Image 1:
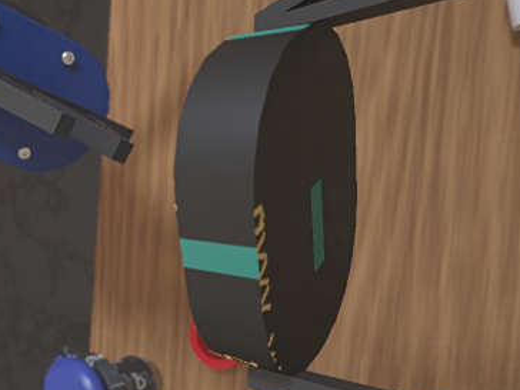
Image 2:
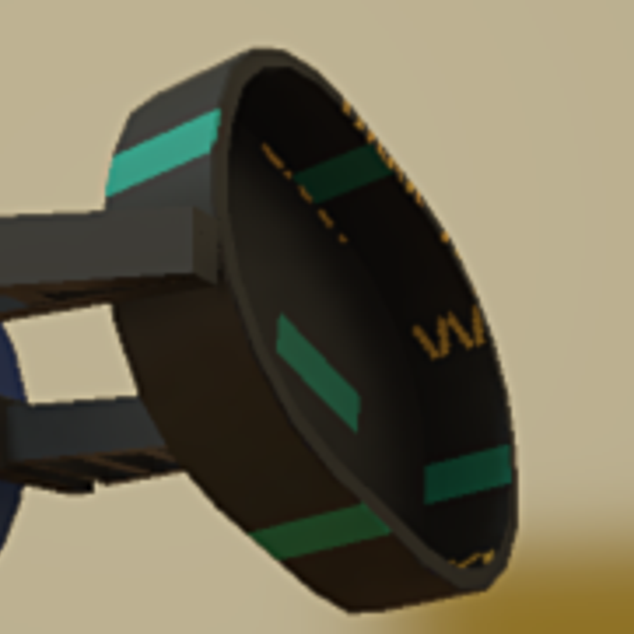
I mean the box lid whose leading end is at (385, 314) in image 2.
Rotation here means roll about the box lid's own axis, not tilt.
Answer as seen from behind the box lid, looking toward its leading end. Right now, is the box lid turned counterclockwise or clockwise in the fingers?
Counterclockwise

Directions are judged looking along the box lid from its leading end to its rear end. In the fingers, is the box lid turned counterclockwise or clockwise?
Clockwise
